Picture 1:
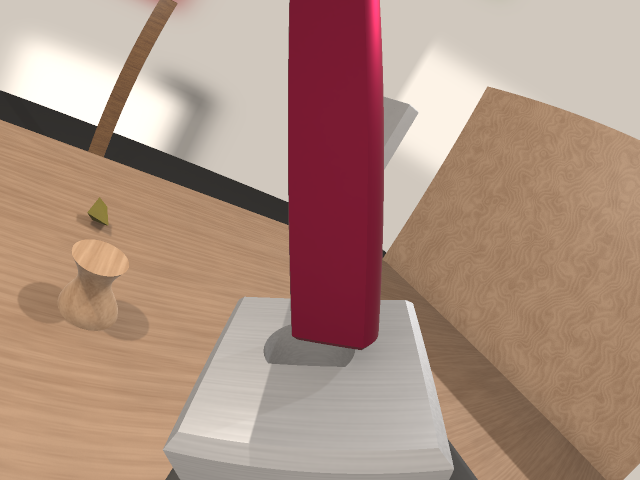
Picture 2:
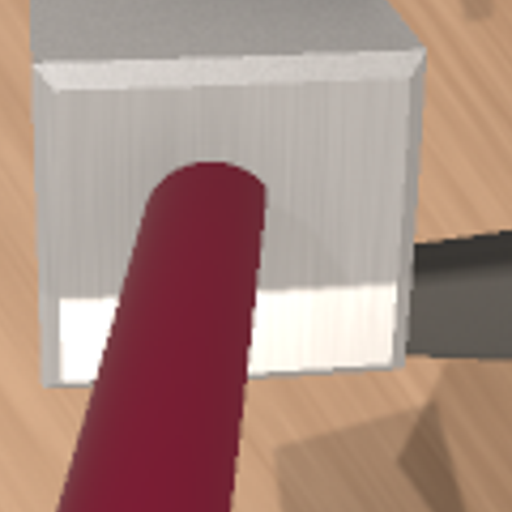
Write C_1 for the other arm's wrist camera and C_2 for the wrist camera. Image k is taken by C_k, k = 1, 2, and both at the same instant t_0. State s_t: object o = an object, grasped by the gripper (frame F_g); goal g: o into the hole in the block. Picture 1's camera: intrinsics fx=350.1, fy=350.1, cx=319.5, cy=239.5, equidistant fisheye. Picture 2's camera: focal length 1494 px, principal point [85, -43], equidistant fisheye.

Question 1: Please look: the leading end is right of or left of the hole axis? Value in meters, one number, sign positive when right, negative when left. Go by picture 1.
0.0042

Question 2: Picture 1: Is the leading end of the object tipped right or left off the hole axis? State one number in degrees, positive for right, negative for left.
-1

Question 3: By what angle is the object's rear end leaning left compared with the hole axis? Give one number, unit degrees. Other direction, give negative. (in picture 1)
-1

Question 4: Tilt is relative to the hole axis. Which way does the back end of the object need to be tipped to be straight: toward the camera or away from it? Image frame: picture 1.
The back end needs to be tipped toward the camera.

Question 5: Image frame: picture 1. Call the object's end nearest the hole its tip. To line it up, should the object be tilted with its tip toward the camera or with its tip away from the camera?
Tilt it 11° with its tip away from the camera.

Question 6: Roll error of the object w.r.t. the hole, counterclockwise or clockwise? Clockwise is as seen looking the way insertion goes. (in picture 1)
clockwise

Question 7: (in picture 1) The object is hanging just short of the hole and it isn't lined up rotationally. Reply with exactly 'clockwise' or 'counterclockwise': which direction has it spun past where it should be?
clockwise

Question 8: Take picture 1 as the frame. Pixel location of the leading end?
[334, 336]

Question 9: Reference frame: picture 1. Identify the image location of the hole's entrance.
[309, 347]

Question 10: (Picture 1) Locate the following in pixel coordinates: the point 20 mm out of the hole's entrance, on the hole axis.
[303, 234]

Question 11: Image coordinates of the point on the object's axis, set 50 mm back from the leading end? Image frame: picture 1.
[334, 19]

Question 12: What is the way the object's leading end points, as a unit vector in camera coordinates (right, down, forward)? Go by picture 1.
[0.00, 0.98, 0.18]

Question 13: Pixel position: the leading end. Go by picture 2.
[212, 221]

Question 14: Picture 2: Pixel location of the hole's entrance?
[209, 248]

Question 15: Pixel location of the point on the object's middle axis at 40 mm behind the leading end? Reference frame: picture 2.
[172, 439]

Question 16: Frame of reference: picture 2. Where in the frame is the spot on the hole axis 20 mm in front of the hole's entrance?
[235, 344]

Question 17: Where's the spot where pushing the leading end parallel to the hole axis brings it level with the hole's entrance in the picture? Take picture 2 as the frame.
[210, 211]

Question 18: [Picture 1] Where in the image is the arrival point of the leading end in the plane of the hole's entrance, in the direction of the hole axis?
[334, 348]

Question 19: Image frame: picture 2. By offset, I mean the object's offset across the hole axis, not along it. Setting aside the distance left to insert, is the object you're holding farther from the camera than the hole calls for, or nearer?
Nearer

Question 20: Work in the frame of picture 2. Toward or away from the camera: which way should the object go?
Away from the camera
